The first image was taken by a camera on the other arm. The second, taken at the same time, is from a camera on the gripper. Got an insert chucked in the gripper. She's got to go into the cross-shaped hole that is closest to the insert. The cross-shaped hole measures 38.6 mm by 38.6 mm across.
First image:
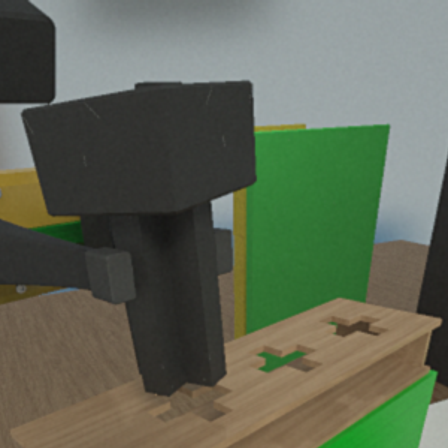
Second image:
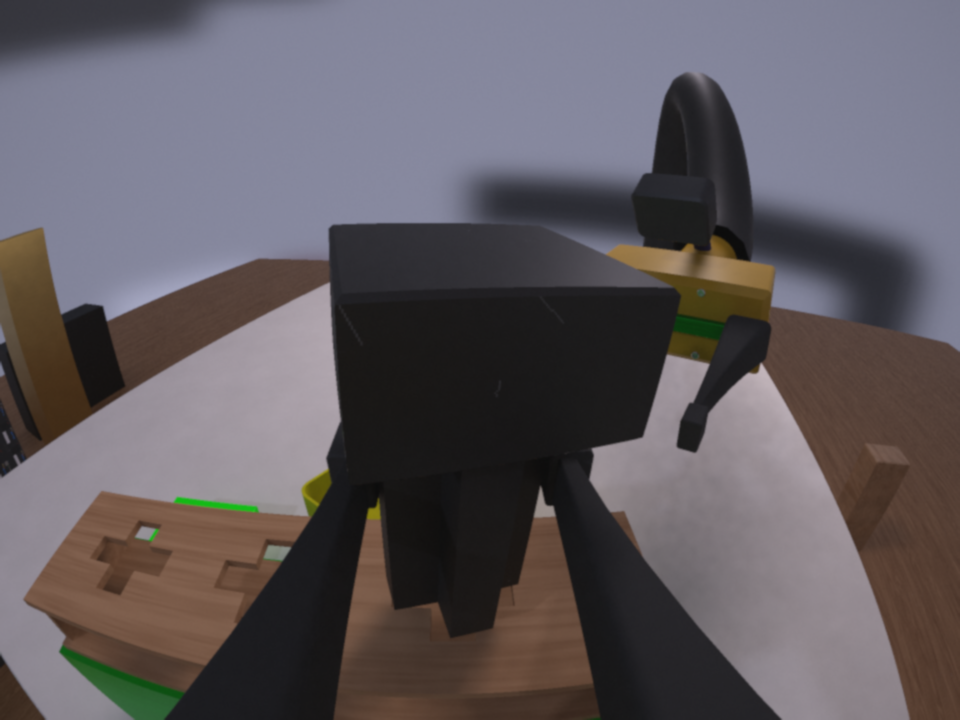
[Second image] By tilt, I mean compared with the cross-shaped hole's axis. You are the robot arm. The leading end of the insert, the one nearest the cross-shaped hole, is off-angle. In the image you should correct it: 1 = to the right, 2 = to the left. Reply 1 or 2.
1
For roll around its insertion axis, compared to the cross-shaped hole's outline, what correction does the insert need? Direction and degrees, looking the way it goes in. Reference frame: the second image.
Clockwise 16°
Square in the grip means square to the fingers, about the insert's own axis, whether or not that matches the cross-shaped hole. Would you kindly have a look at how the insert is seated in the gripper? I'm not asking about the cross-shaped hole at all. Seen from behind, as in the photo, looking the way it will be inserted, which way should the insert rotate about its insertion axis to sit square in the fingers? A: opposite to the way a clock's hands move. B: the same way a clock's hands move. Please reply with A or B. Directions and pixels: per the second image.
B
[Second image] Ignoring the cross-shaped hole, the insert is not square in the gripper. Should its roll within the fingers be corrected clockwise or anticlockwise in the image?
Clockwise
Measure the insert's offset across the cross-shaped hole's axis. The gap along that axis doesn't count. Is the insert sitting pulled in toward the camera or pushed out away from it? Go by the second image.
Pulled in toward the camera, 5 mm.
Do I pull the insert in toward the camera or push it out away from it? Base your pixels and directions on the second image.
Push it out away from the camera, 5 mm.
